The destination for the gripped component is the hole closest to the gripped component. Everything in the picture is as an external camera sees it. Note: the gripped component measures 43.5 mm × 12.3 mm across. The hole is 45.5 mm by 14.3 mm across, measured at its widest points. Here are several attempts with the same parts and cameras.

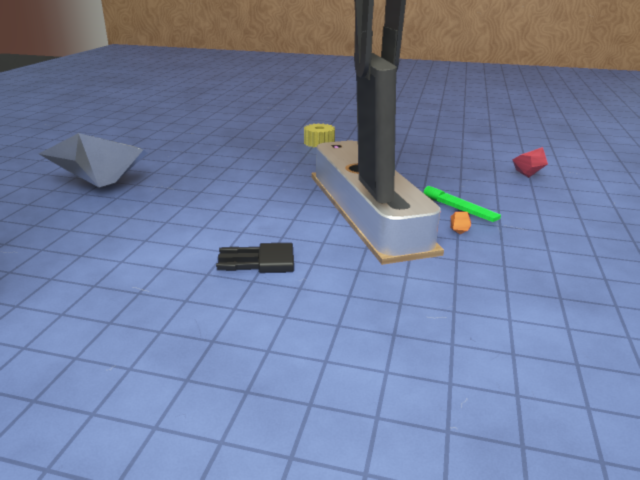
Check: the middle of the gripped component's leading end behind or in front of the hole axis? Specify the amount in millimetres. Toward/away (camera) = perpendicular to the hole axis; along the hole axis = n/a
2 mm in front

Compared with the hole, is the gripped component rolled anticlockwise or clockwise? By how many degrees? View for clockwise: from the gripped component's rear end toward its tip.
1° clockwise

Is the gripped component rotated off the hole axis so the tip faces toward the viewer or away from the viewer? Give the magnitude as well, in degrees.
5° away

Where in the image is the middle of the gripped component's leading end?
(375, 189)

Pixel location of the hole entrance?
(389, 196)

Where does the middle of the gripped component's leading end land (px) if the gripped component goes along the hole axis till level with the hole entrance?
(375, 196)

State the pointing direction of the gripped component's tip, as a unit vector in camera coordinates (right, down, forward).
[0.07, 0.84, 0.54]

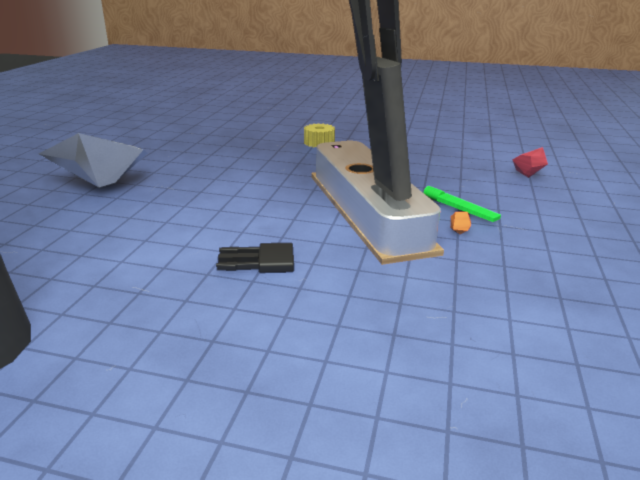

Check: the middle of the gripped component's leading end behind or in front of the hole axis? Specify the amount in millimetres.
3 mm behind

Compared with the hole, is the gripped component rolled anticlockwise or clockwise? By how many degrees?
0°

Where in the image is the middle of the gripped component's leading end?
(392, 189)

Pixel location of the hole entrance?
(389, 196)

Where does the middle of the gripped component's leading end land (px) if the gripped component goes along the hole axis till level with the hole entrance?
(392, 194)

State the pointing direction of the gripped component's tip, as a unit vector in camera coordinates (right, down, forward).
[0.16, 0.87, 0.46]
